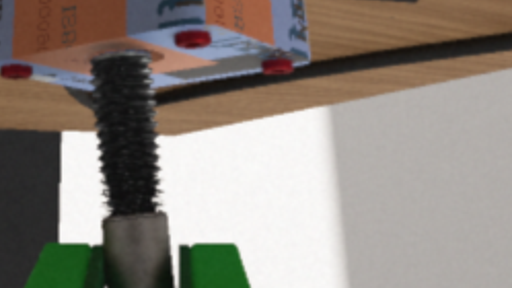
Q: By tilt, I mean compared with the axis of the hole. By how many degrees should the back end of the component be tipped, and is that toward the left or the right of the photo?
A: 5°, toward the left.
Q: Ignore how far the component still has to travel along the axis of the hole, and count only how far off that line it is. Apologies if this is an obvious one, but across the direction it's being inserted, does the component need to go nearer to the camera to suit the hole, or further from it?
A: further
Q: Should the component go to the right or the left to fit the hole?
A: It should go to the right.
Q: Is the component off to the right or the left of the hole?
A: It's off to the left.
